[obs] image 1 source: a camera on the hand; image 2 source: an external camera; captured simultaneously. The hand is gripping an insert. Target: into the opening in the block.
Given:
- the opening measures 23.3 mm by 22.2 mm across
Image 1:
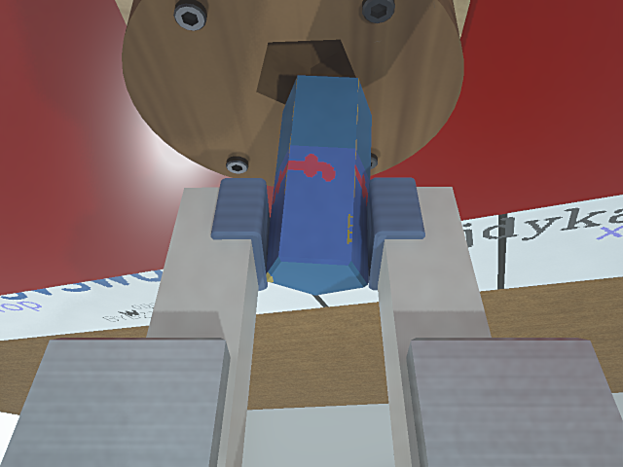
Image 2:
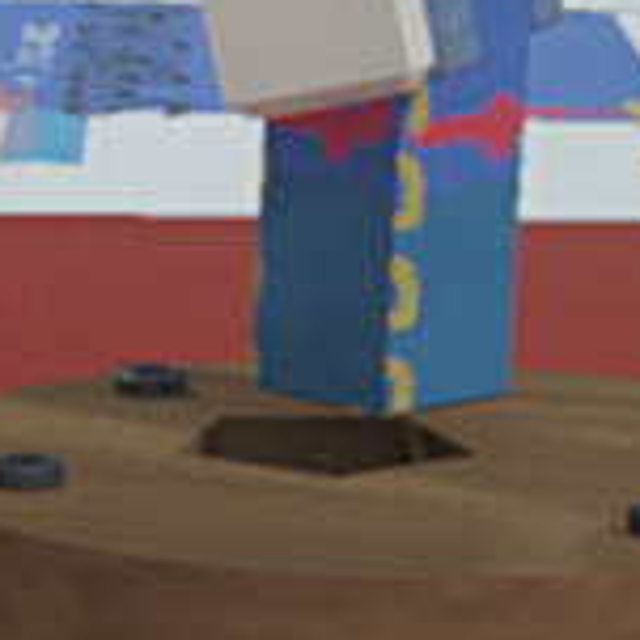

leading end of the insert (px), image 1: [327, 101]
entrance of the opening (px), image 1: [307, 77]
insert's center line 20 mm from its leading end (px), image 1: [321, 180]
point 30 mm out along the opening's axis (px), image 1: [305, 195]
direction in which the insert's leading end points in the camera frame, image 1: [0.07, -0.90, 0.42]
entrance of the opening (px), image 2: [323, 443]
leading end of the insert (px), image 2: [377, 383]
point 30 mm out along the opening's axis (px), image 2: [332, 56]
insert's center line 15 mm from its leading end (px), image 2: [387, 196]
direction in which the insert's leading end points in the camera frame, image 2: [-0.07, 0.96, 0.28]
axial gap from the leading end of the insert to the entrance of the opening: 4.1 mm
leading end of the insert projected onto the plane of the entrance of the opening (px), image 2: [376, 434]
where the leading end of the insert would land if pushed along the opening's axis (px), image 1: [327, 87]

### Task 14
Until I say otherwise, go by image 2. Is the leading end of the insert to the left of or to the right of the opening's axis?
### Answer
right

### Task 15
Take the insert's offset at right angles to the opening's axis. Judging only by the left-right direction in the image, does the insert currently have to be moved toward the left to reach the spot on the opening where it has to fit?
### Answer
Yes

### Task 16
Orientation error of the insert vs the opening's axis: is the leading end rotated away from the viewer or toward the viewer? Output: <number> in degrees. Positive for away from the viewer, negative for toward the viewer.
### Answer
4

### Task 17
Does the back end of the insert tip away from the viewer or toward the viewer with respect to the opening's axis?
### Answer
toward

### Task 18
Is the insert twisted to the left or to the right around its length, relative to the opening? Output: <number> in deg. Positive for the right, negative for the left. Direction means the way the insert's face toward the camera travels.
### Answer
-2

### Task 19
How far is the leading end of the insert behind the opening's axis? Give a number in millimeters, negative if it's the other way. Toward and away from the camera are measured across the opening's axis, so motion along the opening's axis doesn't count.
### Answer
3.5

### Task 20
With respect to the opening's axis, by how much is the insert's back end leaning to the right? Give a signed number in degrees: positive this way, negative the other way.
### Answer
1

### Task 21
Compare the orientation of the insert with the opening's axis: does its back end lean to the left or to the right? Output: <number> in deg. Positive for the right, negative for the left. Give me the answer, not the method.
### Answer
1

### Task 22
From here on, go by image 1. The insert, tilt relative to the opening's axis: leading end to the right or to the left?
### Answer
right

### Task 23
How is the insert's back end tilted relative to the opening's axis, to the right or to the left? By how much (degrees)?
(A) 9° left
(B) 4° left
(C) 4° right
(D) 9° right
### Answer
B

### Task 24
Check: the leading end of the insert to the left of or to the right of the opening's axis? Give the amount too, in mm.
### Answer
4.4 mm right

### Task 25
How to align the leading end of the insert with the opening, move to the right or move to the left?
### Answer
left
